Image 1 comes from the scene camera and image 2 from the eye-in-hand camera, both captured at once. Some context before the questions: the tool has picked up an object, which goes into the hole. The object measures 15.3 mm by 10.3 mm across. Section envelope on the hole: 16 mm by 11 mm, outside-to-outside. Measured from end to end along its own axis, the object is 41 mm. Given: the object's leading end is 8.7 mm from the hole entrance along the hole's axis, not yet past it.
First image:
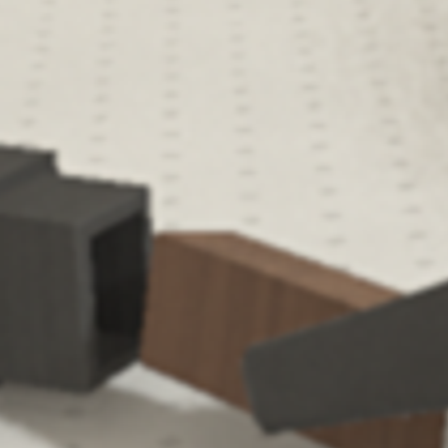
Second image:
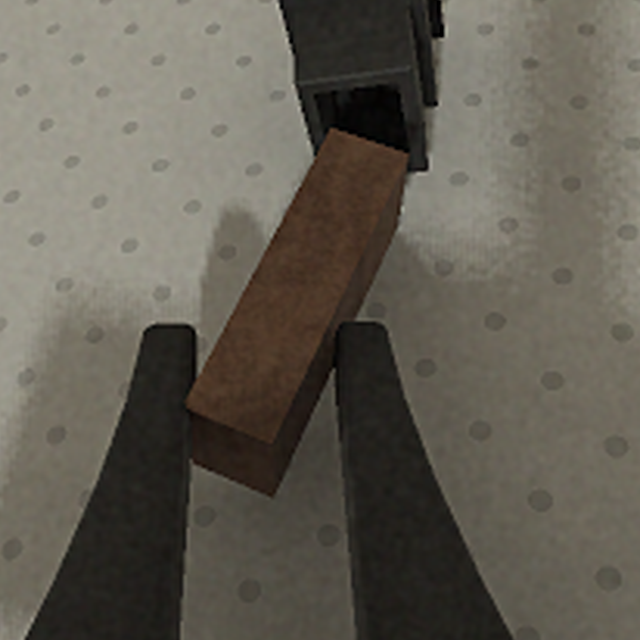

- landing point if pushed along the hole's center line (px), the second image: (364, 129)
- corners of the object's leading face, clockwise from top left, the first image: (155, 231), (230, 229), (214, 361), (139, 366)
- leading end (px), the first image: (185, 297)

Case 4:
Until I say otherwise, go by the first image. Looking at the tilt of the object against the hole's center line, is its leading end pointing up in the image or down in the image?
up

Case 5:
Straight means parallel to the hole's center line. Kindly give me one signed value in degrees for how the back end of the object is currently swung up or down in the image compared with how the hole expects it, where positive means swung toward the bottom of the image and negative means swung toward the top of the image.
+7.9°

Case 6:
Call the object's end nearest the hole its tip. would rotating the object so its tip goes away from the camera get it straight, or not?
no
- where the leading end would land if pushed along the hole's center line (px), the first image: (120, 287)
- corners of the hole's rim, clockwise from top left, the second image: (313, 93), (397, 82), (412, 164), (334, 174)
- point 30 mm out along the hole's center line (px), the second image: (371, 319)
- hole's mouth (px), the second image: (364, 130)
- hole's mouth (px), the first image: (120, 289)

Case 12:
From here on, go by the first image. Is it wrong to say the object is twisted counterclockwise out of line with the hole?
Yes

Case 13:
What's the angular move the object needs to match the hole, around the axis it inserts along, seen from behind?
12.5 degrees counterclockwise
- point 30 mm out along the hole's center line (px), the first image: (351, 324)
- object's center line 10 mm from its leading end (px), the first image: (237, 317)
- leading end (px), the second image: (366, 178)
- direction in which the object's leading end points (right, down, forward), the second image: [0.41, -0.75, 0.52]

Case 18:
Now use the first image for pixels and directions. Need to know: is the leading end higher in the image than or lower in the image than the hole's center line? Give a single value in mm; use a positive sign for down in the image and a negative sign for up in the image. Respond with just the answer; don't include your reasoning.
-0.2

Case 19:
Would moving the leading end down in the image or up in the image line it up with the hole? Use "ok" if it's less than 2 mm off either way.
ok

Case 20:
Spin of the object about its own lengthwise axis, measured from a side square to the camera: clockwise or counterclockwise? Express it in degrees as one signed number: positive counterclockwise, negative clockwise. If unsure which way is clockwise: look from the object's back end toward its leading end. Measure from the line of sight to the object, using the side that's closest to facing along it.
19.4
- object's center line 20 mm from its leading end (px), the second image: (304, 302)

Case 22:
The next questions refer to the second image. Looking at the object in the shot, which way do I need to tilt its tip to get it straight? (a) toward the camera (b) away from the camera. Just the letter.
b
